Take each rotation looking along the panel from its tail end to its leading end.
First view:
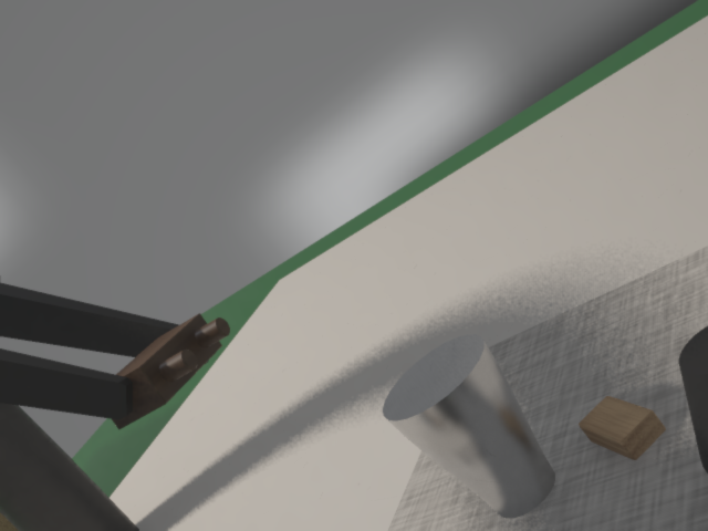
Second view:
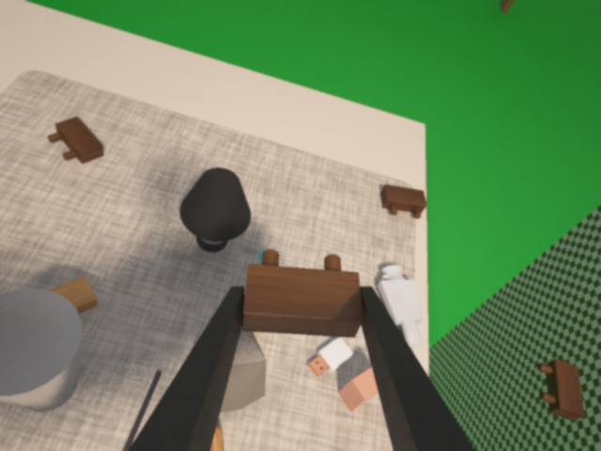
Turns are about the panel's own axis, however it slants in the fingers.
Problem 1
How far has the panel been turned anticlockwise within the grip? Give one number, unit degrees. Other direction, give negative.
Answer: -8
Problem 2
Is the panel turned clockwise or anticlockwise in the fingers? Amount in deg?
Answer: 8 degrees clockwise
